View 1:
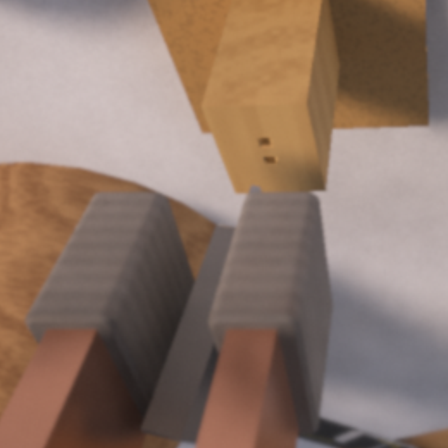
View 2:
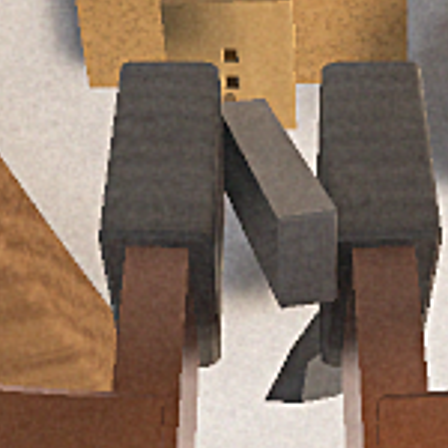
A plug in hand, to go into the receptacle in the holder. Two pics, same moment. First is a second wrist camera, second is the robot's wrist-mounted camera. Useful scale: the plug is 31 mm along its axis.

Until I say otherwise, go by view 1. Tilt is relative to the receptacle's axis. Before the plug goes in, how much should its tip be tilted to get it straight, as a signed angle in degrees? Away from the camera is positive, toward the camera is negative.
+19°
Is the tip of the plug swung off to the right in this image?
Yes.
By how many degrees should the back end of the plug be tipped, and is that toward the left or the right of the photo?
8°, toward the right.
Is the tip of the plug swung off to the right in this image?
Yes.
